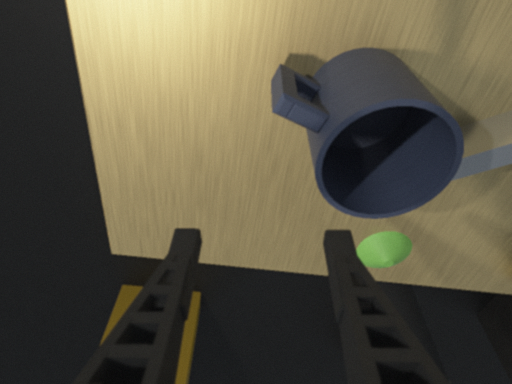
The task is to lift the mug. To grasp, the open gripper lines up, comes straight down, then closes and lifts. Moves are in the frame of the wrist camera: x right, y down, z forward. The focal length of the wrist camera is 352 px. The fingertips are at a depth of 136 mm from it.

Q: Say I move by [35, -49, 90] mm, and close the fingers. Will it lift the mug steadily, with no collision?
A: Yes

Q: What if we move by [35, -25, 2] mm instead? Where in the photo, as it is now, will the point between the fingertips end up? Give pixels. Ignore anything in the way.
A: [350, 171]

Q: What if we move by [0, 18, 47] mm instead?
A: [260, 258]

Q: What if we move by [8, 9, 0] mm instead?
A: [282, 258]
